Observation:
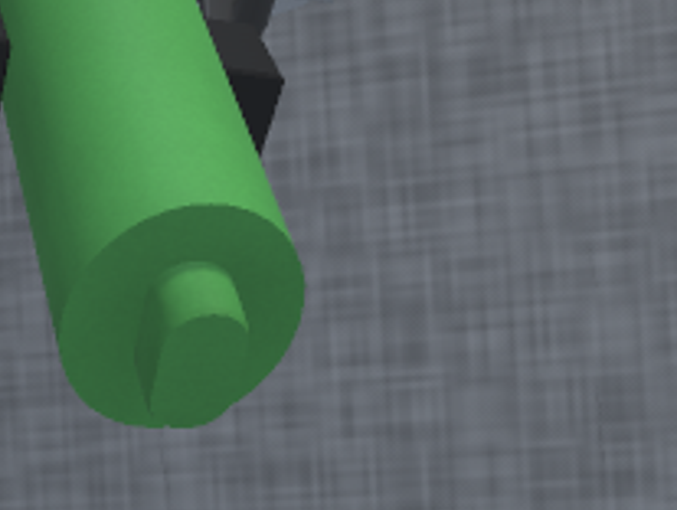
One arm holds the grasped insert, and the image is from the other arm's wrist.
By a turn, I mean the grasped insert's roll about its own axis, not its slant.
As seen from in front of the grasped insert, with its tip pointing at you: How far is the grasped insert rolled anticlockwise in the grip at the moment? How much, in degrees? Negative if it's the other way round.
6
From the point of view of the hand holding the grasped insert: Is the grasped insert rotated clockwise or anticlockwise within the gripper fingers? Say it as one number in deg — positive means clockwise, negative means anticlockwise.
6
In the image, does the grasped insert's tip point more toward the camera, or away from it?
Toward
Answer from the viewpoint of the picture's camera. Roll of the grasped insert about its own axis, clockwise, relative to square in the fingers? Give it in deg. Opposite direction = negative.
-6
